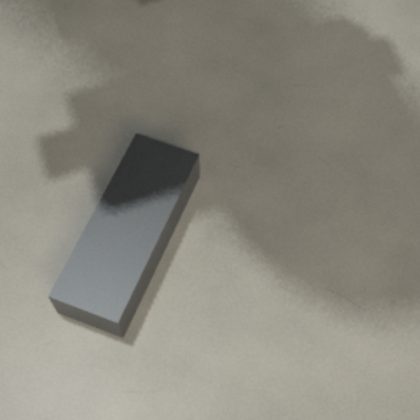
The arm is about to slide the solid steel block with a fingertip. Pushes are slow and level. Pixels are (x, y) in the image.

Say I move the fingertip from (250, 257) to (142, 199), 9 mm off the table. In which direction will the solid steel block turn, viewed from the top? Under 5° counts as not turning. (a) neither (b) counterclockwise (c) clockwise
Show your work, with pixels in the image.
In the image, it goes mostly left.
The center of mass is at (129, 231).
The push's line passes above the center of mass.
Pushing left, above the center of mass, turns it counterclockwise.
Answer: b
